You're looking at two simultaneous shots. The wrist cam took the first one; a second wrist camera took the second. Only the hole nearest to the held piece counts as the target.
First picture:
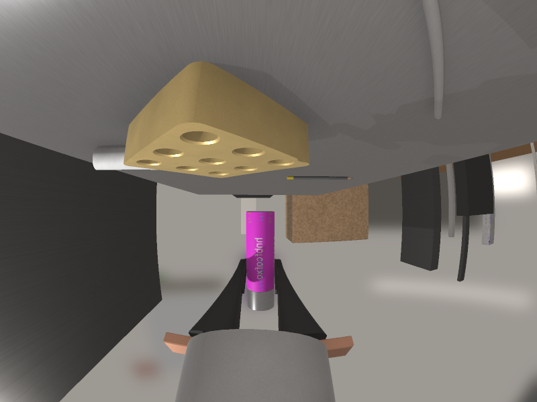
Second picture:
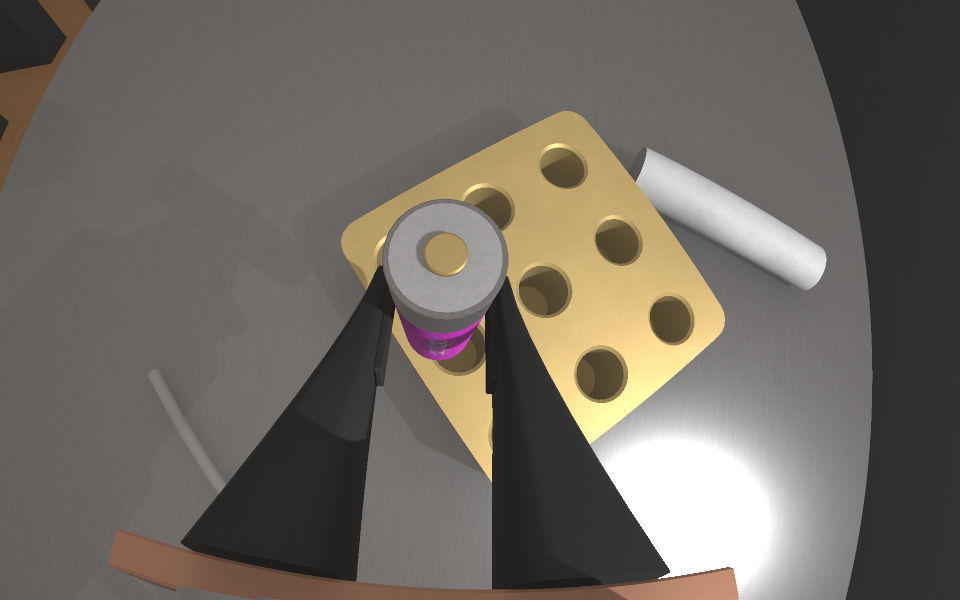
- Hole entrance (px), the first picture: [248, 152]
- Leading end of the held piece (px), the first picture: [260, 211]
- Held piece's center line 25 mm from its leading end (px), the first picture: [260, 249]
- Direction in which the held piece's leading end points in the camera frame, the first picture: [0.00, -1.00, 0.04]
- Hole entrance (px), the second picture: [458, 345]
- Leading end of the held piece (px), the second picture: [438, 327]
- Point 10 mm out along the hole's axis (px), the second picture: [460, 341]
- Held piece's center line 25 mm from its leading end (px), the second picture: [439, 310]
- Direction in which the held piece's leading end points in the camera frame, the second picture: [-0.10, 0.22, 0.97]
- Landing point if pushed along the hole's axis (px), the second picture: [436, 344]
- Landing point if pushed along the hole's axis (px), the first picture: [260, 152]
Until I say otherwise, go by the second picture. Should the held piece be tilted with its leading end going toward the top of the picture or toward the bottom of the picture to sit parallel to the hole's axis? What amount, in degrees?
0.0°
